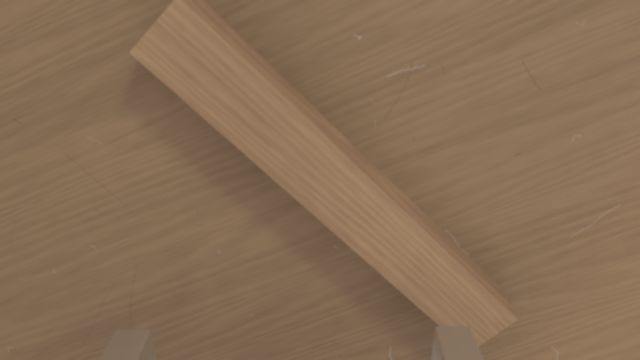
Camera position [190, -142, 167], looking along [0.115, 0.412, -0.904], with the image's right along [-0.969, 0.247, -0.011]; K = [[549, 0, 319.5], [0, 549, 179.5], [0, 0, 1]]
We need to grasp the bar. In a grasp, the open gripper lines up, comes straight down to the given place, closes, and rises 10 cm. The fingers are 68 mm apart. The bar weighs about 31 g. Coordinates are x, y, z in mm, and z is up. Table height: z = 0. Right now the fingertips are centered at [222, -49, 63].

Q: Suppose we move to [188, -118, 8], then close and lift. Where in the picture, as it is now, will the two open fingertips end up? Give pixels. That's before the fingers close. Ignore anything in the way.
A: [233, 11] and [477, 5]

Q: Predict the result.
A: A finger hits the bar on the way in.
